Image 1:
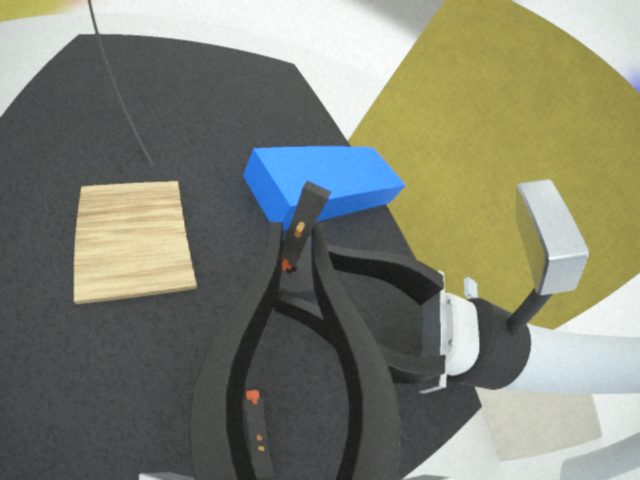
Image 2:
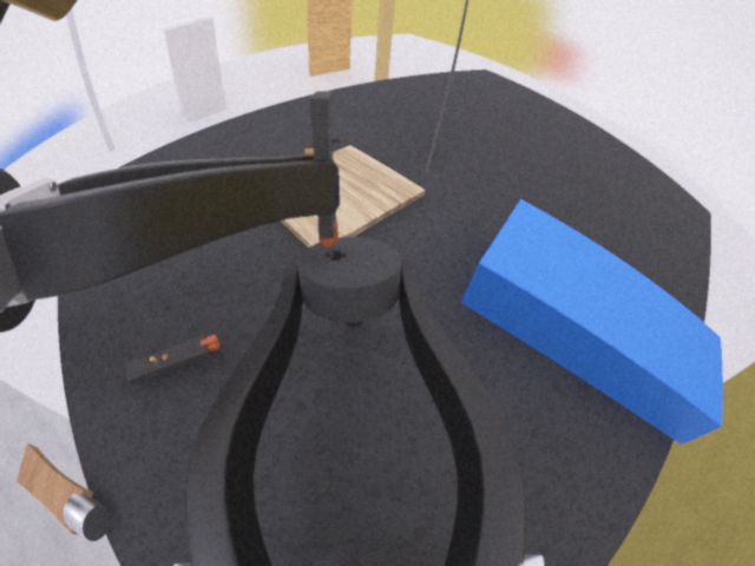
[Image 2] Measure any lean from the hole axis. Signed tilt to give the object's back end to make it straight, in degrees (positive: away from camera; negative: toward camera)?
+12°
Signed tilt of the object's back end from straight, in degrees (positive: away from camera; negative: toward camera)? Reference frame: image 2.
-12°
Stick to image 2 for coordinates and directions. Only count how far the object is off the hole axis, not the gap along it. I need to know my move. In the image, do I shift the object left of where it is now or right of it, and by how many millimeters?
Right of it, 2.6 mm
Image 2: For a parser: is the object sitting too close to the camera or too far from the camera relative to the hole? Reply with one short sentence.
It is too far from the camera.
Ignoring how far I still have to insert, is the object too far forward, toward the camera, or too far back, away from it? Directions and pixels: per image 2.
It's too far back.
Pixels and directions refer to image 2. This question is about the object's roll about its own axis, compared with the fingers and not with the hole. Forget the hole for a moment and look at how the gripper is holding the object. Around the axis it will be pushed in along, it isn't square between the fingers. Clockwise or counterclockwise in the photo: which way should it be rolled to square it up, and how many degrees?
counterclockwise, 19 degrees
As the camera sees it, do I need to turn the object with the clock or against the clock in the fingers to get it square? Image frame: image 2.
against
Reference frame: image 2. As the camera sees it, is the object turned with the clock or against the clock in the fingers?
with
